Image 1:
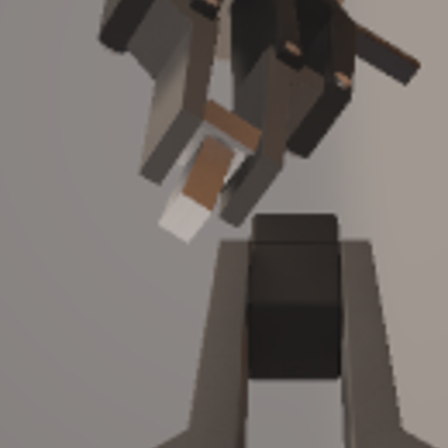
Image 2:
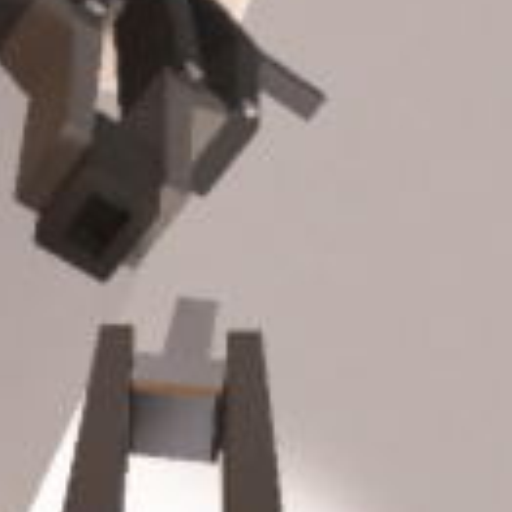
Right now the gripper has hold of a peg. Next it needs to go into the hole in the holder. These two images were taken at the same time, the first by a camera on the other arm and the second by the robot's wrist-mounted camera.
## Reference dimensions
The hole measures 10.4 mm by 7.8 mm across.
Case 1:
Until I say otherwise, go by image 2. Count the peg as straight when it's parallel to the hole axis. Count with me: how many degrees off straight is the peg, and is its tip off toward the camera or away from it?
5 degrees, away from the camera.
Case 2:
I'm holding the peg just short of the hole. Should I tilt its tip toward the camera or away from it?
Toward the camera.
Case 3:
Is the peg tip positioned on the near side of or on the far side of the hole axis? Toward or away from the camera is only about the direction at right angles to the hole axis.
far side
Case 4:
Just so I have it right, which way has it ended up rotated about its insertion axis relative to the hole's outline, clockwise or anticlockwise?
Anticlockwise
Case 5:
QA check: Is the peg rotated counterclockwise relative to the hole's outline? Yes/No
Yes
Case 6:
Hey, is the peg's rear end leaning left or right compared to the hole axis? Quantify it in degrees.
left, 8 degrees
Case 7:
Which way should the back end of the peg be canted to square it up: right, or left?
It should be canted right.
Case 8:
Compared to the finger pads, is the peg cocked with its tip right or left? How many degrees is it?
right, 6 degrees
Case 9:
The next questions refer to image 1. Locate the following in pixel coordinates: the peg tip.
[184, 218]
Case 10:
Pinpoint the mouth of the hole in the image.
[294, 253]
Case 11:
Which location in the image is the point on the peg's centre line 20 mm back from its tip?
[209, 161]
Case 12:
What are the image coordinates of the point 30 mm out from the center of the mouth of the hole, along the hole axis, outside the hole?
[294, 162]
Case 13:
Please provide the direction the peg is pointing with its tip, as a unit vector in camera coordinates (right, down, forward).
[-0.17, 0.49, -0.86]
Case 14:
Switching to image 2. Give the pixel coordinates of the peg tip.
[197, 324]
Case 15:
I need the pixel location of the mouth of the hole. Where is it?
[96, 226]
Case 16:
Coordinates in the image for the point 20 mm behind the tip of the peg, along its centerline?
[182, 386]
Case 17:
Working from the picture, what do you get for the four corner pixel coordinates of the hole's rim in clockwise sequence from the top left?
[93, 192], [132, 215], [98, 259], [60, 236]
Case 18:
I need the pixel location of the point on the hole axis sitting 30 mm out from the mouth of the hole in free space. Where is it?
[86, 326]
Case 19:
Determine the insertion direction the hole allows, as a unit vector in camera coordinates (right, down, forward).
[-0.03, -0.45, 0.89]
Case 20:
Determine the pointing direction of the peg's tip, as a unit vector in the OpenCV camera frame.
[0.11, -0.36, 0.93]
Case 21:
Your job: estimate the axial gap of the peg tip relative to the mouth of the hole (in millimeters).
11.2 mm
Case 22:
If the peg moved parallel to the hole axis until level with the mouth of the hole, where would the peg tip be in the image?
[195, 288]
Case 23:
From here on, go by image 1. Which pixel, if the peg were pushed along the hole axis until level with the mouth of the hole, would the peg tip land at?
[179, 255]
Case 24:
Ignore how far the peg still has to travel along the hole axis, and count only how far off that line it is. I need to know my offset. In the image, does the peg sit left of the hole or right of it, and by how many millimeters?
Left of it, 20.8 mm
